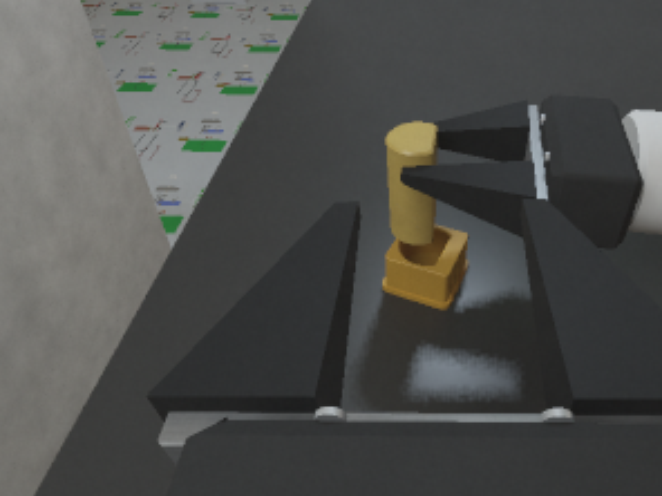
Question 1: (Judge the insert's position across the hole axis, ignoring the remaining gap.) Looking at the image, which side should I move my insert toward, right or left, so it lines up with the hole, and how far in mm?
Right, 5.5 mm
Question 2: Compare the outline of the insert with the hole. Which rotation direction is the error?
Counterclockwise
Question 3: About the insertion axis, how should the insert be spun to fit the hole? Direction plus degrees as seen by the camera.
CW 15°
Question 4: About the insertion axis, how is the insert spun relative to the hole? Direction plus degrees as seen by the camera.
CCW 15°
